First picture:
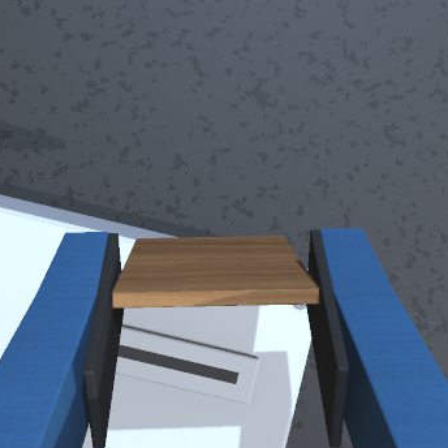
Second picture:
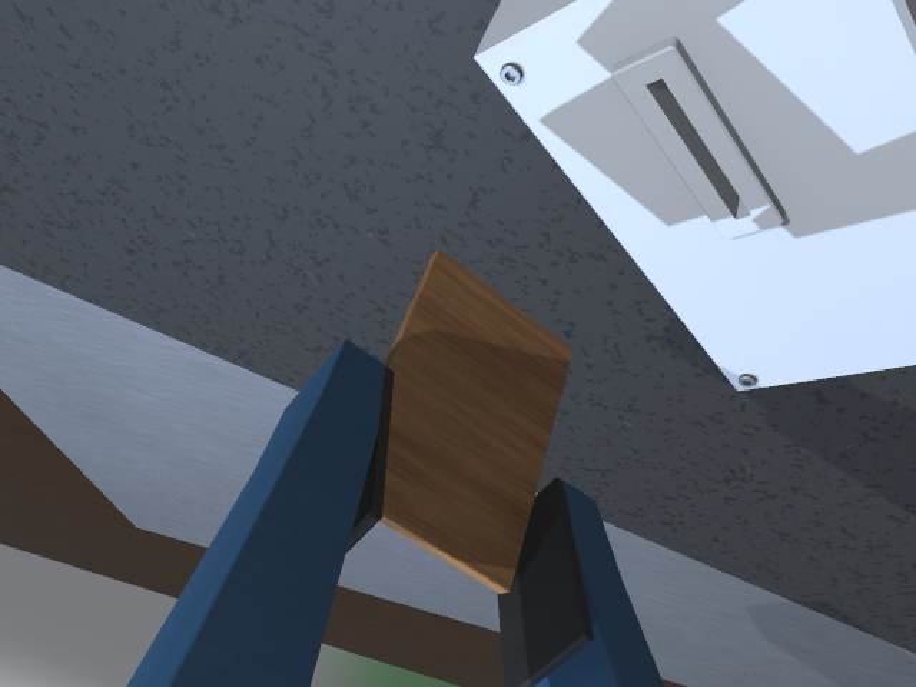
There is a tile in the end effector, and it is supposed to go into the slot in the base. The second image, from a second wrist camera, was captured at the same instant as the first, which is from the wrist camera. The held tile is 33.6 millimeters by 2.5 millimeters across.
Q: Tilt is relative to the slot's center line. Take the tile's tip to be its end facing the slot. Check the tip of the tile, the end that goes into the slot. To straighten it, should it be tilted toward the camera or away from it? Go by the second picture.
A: Toward the camera

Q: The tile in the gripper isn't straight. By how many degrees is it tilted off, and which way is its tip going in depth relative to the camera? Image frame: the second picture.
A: 4°, tip away from the camera

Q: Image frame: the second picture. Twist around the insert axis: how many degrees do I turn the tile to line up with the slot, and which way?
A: 14°, clockwise

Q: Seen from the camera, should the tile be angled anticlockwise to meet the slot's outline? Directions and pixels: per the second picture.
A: No

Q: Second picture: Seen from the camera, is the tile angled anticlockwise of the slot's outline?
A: Yes

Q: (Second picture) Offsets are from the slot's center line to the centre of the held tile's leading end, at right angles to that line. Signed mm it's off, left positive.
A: 26.6 mm

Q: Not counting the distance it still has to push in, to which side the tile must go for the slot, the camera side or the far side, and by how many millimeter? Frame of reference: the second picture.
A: To the camera side, 23.9 mm.

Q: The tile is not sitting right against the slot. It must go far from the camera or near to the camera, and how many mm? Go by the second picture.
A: Near to the camera, by 23.9 mm.

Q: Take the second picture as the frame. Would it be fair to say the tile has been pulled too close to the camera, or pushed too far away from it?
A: pushed
